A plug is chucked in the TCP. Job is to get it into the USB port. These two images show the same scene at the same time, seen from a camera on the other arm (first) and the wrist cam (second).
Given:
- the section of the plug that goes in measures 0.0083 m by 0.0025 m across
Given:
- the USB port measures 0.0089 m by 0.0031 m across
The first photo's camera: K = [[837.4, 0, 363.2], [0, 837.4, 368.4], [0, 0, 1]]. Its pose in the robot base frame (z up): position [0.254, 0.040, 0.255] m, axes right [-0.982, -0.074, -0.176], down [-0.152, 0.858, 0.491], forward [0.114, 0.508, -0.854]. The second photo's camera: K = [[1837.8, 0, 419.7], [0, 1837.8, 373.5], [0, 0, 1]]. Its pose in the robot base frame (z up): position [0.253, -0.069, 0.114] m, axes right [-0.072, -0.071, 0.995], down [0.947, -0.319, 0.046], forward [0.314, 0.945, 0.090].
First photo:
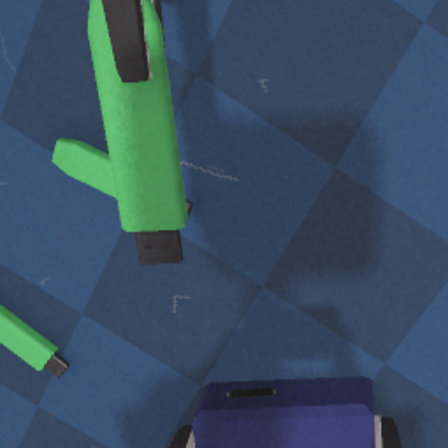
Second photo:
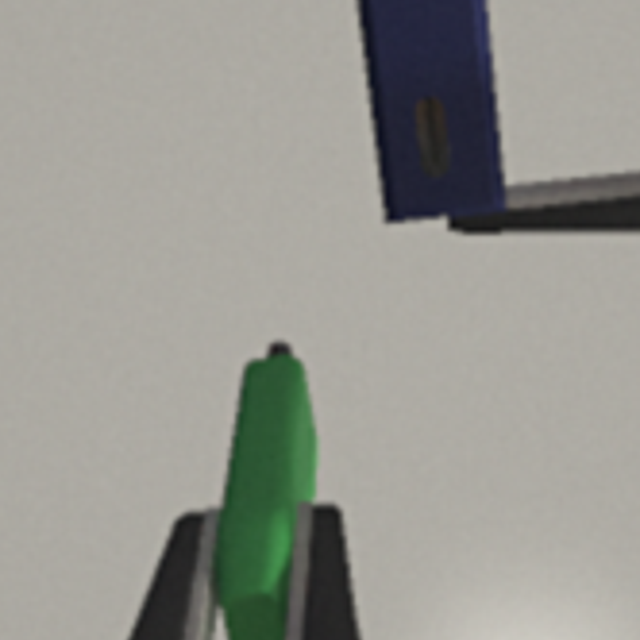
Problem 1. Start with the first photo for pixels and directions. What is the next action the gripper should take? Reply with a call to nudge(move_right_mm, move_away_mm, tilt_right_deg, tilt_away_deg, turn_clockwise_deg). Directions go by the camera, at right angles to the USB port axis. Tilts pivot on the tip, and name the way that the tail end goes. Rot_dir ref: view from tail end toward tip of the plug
nudge(12.9, -20.4, 0, 0, 1)

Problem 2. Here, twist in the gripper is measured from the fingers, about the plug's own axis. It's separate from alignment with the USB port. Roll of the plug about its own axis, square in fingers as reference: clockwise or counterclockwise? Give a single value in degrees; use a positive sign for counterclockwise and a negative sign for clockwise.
+4

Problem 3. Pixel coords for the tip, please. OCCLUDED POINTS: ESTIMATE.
(161, 262)

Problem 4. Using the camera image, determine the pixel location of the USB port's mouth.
(251, 392)

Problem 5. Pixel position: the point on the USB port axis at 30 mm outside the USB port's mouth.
(233, 232)

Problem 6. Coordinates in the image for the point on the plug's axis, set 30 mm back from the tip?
(135, 96)

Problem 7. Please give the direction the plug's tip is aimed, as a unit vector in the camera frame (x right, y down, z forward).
[0.04, 0.89, 0.45]

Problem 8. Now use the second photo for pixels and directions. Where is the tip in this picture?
(284, 376)

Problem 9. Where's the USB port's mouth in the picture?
(432, 137)

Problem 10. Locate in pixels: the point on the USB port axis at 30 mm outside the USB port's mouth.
(440, 240)

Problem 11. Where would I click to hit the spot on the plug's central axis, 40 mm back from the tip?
(260, 589)

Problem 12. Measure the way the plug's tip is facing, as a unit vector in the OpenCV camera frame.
[-0.02, -0.43, 0.90]

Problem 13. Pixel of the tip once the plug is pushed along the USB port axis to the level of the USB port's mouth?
(293, 300)

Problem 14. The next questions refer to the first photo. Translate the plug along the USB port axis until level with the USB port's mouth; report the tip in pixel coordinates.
(176, 354)

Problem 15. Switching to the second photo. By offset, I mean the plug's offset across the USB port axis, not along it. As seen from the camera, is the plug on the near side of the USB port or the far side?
far

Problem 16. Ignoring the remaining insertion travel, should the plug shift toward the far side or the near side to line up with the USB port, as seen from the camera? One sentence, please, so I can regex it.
It should shift toward the near side.
